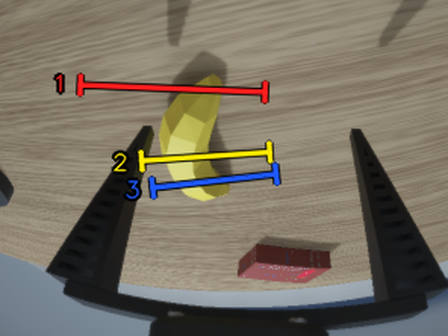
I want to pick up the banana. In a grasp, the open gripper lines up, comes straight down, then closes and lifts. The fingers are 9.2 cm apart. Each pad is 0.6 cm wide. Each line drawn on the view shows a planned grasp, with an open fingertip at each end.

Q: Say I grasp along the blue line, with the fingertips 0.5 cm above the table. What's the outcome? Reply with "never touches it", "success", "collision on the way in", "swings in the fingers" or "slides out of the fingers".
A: success
